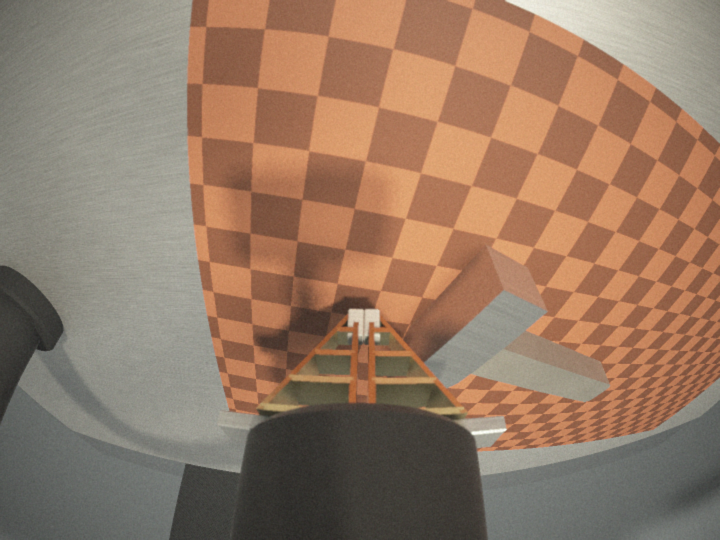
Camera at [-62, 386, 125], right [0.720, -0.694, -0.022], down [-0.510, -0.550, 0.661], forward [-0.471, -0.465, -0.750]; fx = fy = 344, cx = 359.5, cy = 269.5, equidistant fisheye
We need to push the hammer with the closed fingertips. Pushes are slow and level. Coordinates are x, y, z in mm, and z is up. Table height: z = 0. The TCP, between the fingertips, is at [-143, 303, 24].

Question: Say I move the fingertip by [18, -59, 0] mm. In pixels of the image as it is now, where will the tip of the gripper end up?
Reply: [465, 352]

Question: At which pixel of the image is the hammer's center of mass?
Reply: [464, 339]

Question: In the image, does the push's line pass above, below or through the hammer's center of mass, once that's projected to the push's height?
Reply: Through it

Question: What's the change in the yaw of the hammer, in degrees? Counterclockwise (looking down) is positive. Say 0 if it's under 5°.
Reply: 0

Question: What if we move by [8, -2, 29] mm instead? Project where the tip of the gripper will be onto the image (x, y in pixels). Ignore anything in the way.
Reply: [381, 364]

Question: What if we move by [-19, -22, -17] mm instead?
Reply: [366, 325]

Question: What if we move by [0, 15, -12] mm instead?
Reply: [341, 277]

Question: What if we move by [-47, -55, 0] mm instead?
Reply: [369, 391]

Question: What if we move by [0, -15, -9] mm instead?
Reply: [384, 314]
